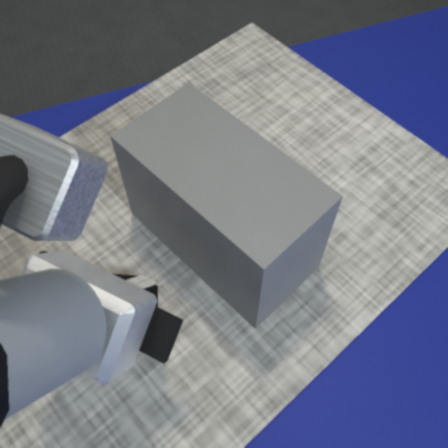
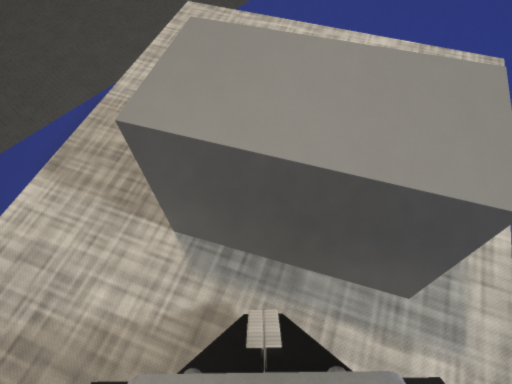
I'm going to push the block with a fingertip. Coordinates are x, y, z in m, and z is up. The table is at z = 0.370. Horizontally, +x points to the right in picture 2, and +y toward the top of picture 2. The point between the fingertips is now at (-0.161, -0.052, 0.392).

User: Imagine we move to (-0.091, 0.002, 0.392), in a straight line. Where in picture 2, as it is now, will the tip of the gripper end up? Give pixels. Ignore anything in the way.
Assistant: (405, 205)

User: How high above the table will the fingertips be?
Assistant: 0.022 m

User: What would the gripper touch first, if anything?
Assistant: The block
